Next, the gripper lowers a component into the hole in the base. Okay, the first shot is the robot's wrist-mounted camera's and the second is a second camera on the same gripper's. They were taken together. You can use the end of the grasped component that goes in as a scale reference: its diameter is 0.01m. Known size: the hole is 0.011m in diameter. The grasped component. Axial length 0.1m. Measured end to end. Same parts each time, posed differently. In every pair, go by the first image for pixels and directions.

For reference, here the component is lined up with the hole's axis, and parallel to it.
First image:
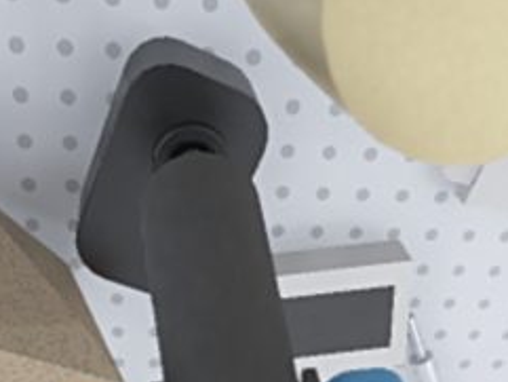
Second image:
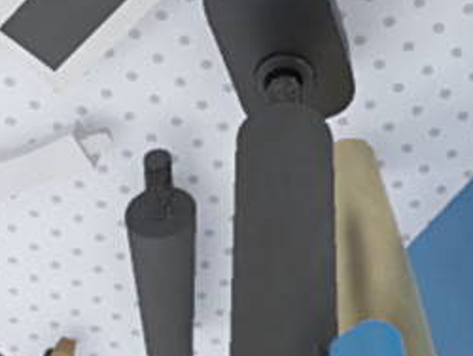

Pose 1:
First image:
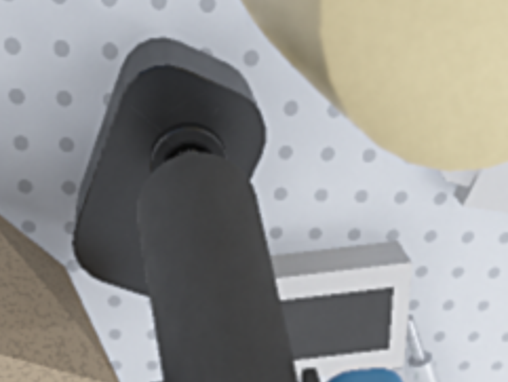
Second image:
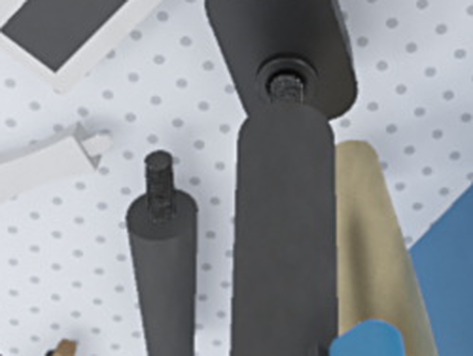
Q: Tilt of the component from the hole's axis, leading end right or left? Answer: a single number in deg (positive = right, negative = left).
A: 0
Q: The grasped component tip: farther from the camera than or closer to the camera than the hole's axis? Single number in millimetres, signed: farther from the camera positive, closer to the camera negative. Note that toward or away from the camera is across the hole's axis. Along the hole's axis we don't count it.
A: 0.2
